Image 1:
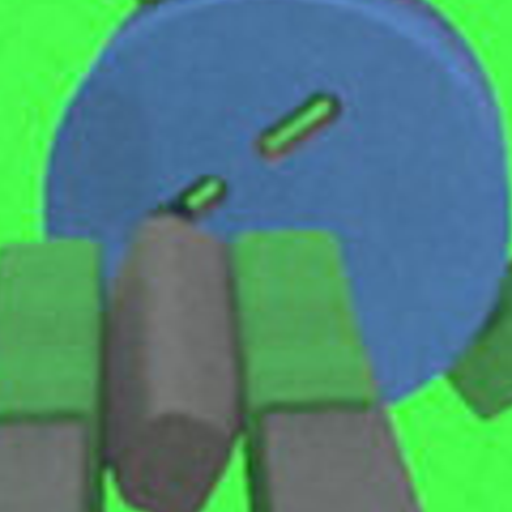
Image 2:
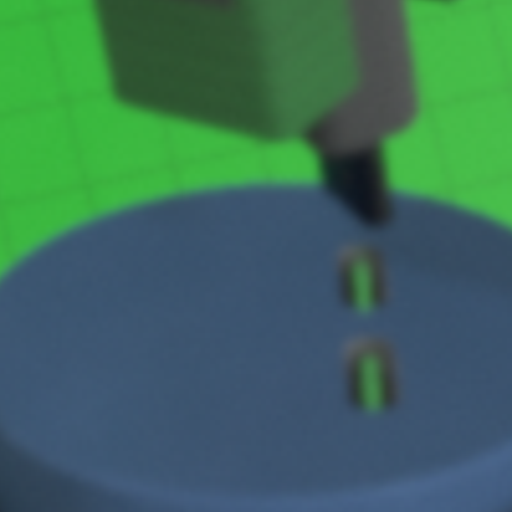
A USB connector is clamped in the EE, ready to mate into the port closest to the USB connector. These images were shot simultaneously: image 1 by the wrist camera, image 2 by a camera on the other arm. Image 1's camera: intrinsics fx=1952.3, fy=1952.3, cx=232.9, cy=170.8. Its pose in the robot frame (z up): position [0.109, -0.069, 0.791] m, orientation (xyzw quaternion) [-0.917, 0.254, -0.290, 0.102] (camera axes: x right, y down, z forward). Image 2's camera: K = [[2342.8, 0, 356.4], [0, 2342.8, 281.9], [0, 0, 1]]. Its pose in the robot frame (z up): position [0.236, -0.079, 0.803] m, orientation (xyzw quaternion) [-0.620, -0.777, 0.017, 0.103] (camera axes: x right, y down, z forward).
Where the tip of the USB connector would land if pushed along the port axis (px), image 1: (173, 221)
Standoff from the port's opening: 5.0 mm
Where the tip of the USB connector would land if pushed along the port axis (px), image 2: (358, 265)
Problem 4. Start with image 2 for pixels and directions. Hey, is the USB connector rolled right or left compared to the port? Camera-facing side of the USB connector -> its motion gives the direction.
Right
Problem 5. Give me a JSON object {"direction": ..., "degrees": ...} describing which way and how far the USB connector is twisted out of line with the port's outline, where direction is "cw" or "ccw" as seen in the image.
{"direction": "ccw", "degrees": 24.1}
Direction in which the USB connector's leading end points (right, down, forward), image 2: [0.13, 0.82, 0.56]
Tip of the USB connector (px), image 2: (357, 201)
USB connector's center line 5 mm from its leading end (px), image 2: (347, 139)
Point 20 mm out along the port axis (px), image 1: (155, 294)
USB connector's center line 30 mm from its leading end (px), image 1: (172, 402)
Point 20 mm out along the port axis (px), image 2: (359, 4)
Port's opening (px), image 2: (362, 276)
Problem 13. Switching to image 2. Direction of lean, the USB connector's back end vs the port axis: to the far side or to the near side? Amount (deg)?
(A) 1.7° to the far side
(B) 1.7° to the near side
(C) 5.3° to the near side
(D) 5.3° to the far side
C
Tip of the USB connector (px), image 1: (166, 240)
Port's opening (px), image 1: (185, 209)
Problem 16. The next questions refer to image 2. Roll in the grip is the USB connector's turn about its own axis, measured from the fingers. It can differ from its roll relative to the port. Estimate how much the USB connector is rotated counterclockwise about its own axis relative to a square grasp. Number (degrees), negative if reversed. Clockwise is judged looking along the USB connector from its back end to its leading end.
-28.3
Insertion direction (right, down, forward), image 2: [0.01, 0.87, 0.48]
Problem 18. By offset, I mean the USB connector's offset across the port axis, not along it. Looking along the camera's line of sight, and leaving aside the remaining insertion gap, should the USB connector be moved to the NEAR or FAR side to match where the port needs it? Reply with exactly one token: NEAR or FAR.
NEAR
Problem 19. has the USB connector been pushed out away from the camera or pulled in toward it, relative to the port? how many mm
pushed out away from the camera, 1.6 mm
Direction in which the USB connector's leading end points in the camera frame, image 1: [-0.05, -0.36, 0.93]
